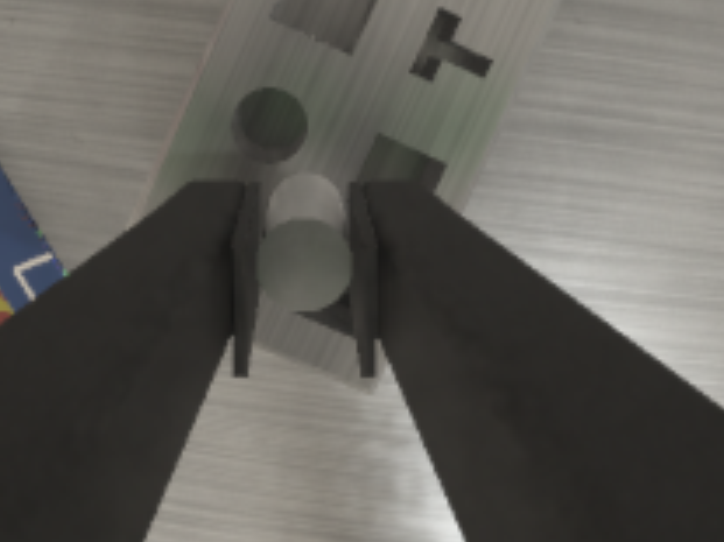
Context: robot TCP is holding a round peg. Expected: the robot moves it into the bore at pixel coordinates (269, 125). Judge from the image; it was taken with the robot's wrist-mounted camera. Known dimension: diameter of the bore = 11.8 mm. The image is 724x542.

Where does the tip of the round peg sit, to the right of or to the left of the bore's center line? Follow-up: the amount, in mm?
Right, 6 mm

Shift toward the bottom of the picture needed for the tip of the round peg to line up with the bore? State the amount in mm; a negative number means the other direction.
-13

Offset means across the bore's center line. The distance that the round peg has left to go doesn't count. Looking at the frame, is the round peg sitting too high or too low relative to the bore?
Too low

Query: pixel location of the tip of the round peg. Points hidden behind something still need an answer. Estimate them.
(305, 209)

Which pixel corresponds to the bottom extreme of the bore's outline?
(269, 163)

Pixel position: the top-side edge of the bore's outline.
(269, 87)

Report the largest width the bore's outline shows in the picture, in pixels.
77 px

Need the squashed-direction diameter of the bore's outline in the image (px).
76 px

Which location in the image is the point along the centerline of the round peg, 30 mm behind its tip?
(304, 249)

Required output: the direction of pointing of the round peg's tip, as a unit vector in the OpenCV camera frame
[0.01, -0.08, 1.00]

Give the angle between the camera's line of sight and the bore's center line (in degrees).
6 degrees

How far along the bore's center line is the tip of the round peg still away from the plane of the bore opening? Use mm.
Unclear when looking along the axis: roughly 0 to 7 mm. A side view would settle it.

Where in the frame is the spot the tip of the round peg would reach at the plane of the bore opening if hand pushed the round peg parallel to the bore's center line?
(305, 209)
